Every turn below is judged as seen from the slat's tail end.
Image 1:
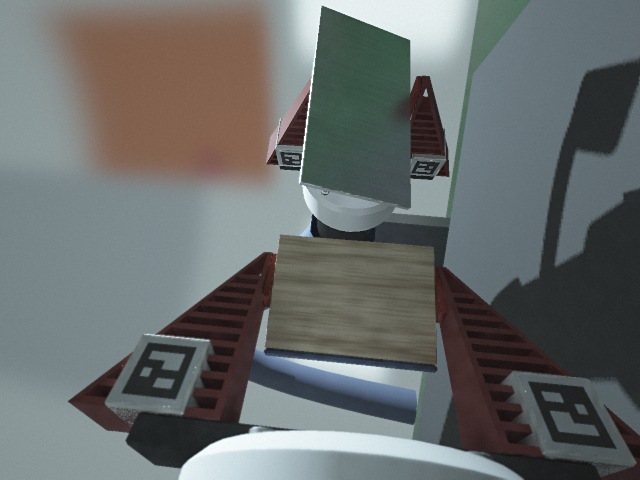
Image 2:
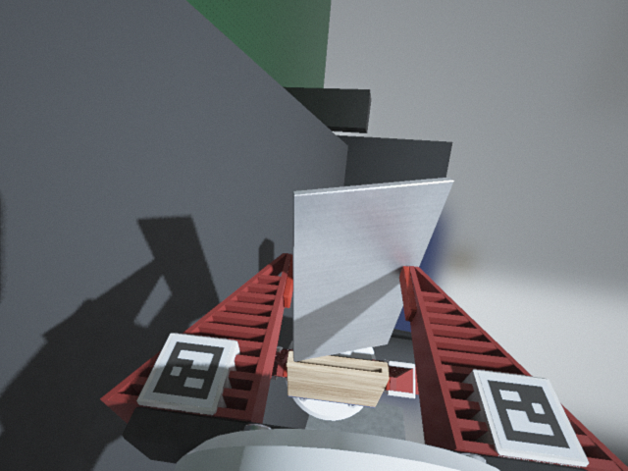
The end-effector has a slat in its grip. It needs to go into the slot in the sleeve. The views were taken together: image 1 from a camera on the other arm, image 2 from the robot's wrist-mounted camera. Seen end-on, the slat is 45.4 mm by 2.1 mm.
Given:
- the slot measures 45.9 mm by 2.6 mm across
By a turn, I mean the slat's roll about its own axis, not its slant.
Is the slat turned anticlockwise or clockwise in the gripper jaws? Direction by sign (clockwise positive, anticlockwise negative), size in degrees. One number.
-18
